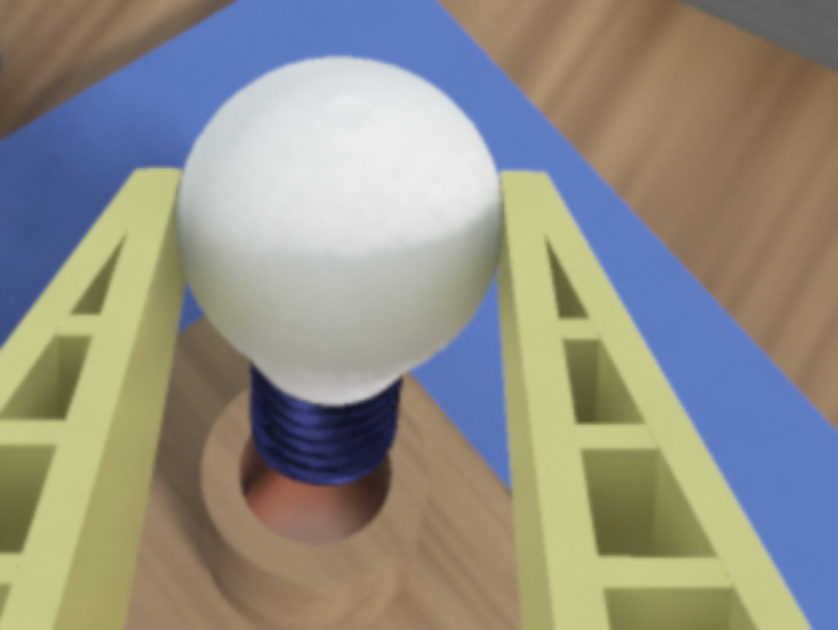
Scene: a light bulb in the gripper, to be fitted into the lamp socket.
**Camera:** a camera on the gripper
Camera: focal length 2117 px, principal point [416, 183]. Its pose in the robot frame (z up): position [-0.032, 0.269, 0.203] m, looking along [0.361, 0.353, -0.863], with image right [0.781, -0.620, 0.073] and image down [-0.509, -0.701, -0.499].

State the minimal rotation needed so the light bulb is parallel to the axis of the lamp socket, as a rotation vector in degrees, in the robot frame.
[7, -7, 0]

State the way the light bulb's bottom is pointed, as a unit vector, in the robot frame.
[-0.11, -0.13, -0.99]

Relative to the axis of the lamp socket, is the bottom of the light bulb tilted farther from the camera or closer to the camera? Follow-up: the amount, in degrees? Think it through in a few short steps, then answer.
Bottom at [322, 426]
30 mm back along its center line: [343, 184]
If it were straight, that would be at [338, 247]
The difference has a component of 66.5 px farther from the camera
At about 12.86 px/mm, that's 66.5 / 12.86 = 5.2 mm
Its rear end leans asin(5.2 / 30) = 10° that way, so its bottom points closer to the camera
Answer: closer, 10 degrees
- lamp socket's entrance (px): [315, 471]
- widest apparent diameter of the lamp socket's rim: 153 px
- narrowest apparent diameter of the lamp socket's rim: 142 px
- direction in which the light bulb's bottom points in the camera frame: [-0.08, 0.64, 0.76]
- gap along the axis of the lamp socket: 9.1 mm
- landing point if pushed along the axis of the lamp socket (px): [318, 470]
